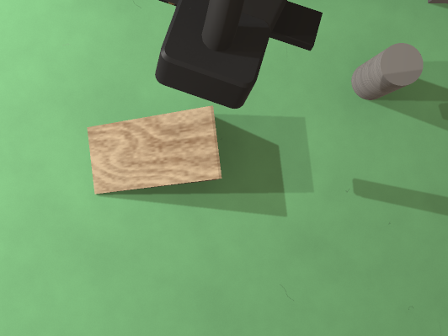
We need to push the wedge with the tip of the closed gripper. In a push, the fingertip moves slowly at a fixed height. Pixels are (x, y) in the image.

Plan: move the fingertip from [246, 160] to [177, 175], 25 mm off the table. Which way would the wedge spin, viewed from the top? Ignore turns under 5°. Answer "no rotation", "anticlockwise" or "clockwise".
clockwise
